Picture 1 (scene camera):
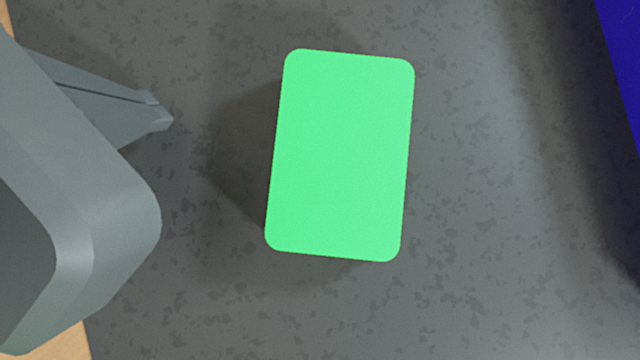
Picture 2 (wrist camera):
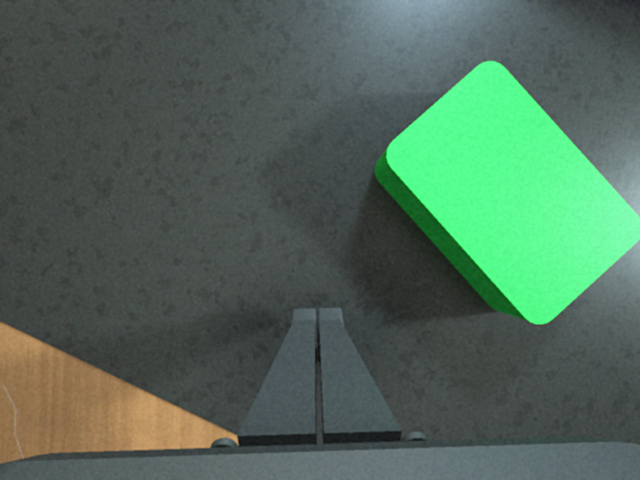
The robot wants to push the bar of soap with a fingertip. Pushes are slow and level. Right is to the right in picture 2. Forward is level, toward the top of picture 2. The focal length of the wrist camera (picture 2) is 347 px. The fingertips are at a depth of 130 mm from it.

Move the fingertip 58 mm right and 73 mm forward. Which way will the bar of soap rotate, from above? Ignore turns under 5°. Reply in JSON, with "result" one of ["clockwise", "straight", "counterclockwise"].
{"result": "clockwise"}

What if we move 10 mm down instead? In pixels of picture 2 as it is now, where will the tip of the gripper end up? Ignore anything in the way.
(316, 311)
